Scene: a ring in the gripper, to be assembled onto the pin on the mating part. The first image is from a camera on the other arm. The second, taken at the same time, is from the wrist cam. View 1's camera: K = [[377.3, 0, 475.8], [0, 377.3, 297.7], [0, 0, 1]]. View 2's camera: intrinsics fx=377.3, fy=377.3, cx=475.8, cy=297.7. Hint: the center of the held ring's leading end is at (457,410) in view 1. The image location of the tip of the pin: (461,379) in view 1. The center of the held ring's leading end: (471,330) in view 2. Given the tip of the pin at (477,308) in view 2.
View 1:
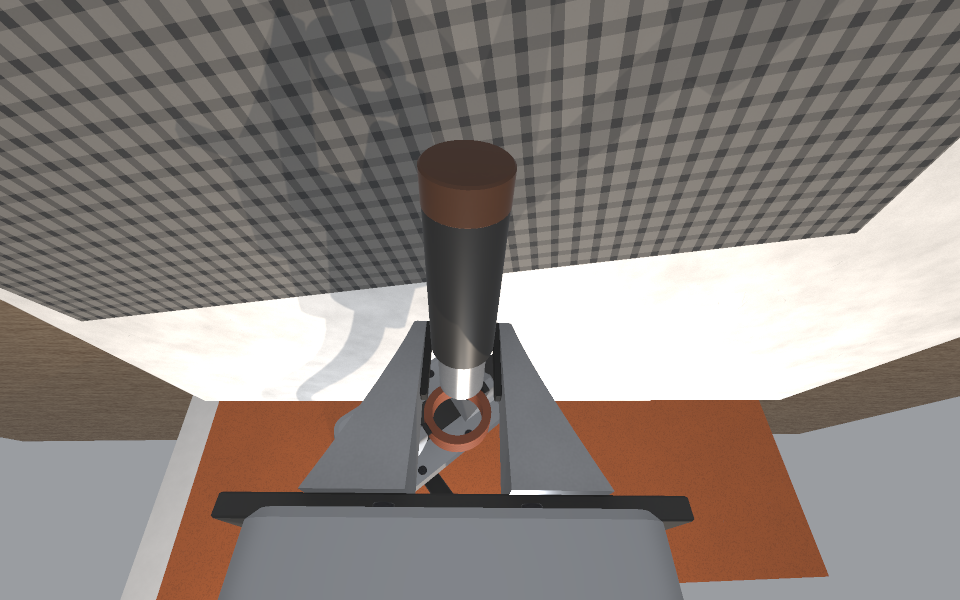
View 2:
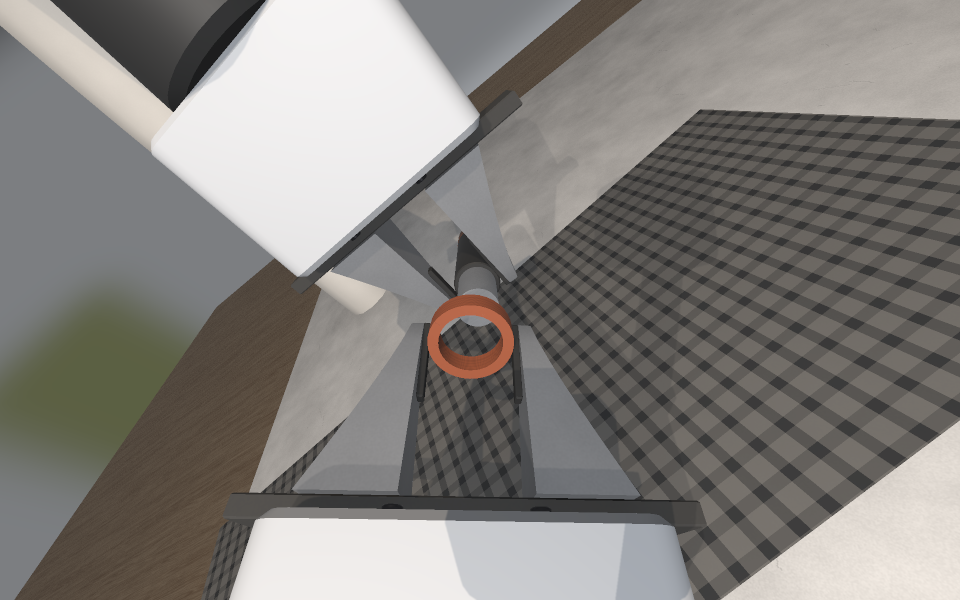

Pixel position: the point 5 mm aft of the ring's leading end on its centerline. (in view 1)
(457,415)
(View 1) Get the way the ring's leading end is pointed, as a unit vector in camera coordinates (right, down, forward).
[0.05, -0.68, -0.73]
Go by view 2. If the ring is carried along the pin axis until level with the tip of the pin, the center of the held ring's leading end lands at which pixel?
(471,304)
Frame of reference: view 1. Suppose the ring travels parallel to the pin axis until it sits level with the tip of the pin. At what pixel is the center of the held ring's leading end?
(458,386)
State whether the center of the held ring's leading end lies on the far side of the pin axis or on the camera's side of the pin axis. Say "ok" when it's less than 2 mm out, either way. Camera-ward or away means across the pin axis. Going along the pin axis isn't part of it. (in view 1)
Camera's side
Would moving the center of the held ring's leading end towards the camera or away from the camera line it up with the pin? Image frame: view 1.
Away
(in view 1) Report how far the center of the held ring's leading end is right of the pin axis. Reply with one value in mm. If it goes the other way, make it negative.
-1
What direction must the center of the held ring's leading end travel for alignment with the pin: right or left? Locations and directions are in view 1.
Right
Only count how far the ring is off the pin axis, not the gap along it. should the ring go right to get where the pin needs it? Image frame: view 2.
yes
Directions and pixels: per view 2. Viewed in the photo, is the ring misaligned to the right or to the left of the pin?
Left
